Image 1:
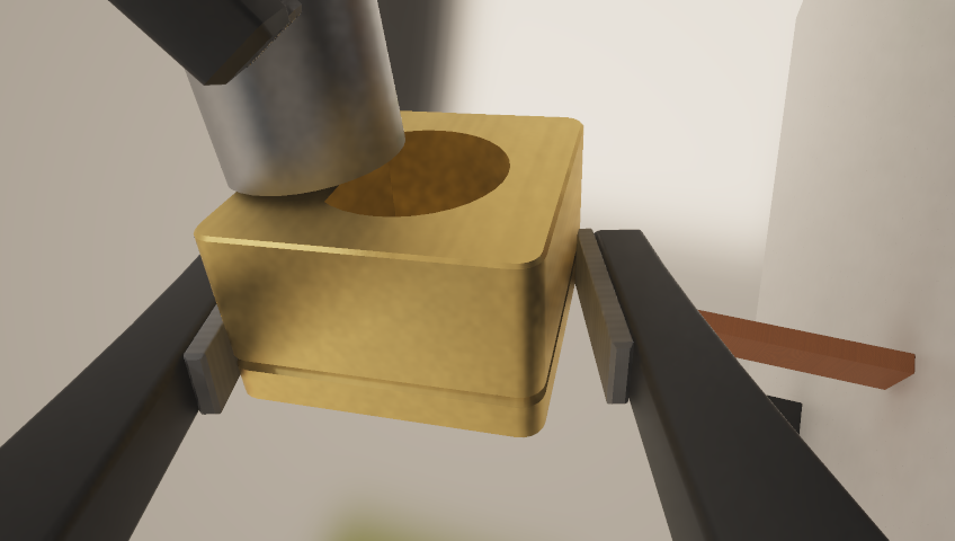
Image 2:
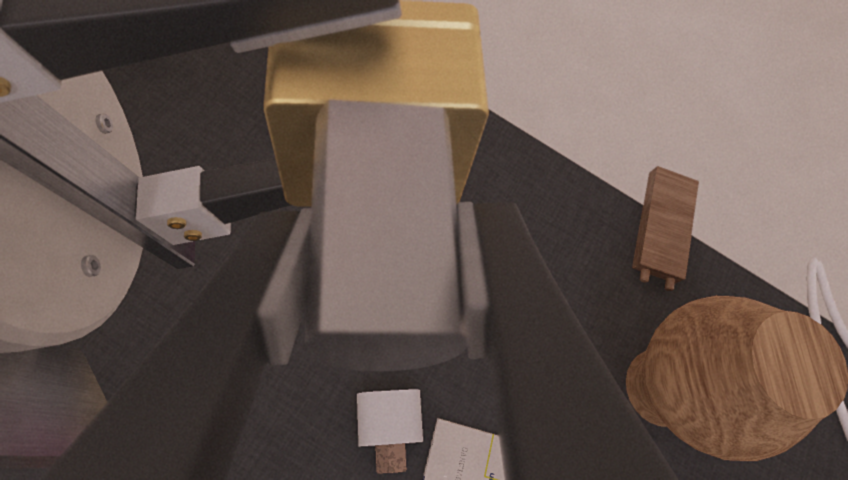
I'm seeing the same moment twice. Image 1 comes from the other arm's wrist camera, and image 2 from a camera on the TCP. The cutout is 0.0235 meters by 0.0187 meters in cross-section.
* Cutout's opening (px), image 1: [411, 168]
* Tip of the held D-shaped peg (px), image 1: [315, 153]
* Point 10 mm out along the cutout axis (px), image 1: [401, 85]
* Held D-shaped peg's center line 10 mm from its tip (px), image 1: [292, 73]
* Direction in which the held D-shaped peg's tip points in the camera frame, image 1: [0.14, 0.83, 0.54]
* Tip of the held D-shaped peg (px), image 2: [383, 128]
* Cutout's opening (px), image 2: [375, 163]
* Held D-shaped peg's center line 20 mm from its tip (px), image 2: [384, 230]
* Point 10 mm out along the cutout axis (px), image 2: [376, 210]
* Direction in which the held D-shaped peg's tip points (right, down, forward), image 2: [-0.05, -0.88, 0.48]
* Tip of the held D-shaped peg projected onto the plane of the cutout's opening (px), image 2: [383, 125]
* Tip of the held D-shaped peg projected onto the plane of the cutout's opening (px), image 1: [316, 159]

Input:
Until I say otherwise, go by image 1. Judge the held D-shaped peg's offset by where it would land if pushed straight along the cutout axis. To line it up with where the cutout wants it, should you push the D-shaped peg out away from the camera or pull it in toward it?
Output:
Pull in

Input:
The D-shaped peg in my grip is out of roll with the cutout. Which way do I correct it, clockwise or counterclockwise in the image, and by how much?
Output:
Counterclockwise, by 3°.

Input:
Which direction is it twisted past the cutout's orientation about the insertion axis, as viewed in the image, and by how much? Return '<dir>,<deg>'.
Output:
clockwise,3

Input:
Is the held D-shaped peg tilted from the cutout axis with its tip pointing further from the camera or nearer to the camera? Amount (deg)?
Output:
2° nearer

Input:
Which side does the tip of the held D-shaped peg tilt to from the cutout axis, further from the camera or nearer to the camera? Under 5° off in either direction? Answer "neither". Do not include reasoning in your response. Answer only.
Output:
neither

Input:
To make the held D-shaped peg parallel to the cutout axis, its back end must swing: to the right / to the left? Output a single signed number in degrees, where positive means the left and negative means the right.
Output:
-4
